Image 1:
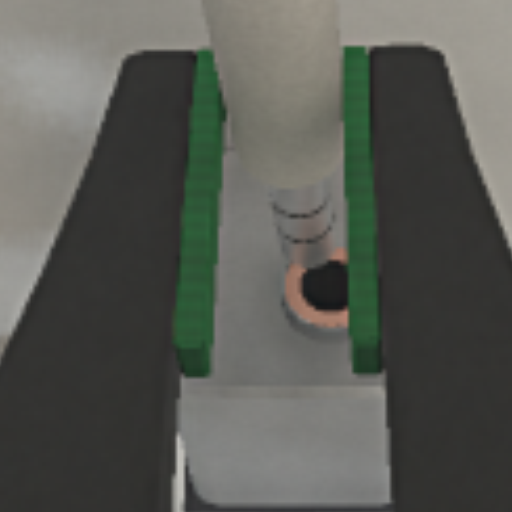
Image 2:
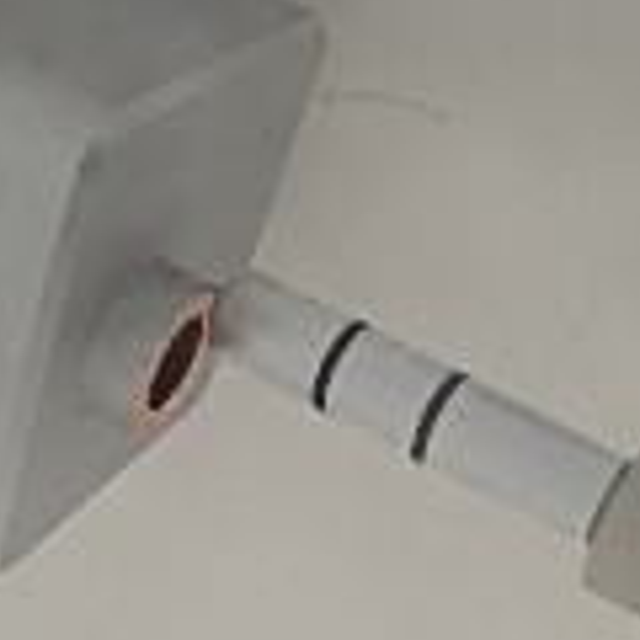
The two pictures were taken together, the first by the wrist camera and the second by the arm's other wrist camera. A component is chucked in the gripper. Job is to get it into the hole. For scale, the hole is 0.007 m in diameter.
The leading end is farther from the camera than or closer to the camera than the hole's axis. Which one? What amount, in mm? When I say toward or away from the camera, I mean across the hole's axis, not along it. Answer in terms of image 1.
farther, 5.0 mm
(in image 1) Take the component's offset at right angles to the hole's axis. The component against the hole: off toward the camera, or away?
away
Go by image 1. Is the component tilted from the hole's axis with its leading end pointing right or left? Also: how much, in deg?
right, 3 deg
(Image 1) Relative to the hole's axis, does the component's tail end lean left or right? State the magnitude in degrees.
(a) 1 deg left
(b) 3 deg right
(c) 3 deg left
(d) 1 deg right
c
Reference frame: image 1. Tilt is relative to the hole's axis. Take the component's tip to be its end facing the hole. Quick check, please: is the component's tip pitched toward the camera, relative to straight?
No
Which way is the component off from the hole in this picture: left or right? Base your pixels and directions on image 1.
left
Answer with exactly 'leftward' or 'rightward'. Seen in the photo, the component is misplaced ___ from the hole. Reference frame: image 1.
leftward
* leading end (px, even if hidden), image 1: (308, 245)
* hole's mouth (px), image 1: (330, 286)
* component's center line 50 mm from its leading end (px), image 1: (275, 40)
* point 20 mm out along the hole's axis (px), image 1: (333, 205)
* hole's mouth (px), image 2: (175, 363)
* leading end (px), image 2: (225, 307)
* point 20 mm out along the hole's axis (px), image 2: (445, 503)
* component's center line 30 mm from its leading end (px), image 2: (622, 510)
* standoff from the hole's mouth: 0.4 mm
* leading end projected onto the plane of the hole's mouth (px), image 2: (220, 305)
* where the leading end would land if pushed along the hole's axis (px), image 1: (308, 247)
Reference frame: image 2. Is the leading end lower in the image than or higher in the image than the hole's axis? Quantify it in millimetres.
higher, 4.7 mm
